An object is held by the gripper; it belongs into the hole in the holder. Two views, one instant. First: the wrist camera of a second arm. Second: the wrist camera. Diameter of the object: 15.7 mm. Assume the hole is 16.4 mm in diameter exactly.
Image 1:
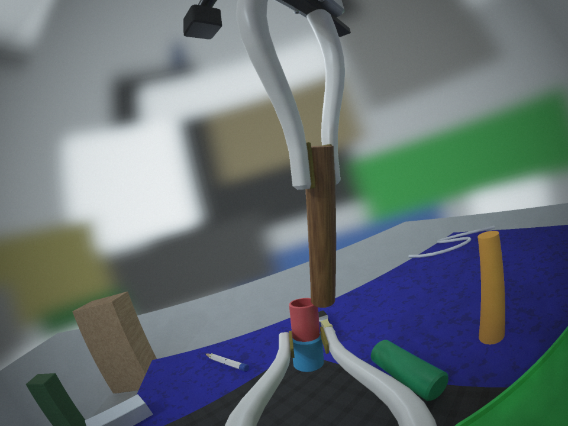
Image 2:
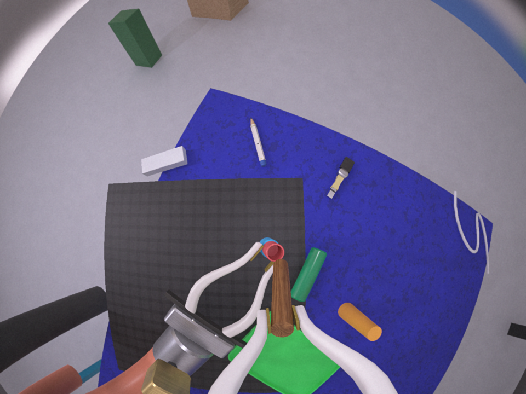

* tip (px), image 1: (323, 299)

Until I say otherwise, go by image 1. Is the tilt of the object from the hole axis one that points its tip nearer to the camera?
no

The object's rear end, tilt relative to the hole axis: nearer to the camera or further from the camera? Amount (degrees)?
nearer, 19°

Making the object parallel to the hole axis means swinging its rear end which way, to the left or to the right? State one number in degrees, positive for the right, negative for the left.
-2
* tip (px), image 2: (280, 265)
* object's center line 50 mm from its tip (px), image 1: (321, 227)
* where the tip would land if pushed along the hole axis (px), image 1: (323, 303)
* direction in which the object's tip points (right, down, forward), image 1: [0.08, 0.94, 0.32]

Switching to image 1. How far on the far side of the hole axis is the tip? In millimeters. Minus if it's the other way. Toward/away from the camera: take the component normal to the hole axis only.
-6

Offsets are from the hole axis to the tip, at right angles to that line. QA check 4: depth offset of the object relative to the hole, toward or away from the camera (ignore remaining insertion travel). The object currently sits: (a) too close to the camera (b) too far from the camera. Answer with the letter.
a
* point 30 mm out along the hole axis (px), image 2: (282, 258)
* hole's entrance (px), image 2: (275, 252)
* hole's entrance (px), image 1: (303, 302)
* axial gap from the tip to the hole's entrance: 3 mm
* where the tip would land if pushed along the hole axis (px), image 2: (280, 265)
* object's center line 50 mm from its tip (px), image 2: (281, 293)
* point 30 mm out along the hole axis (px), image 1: (299, 259)
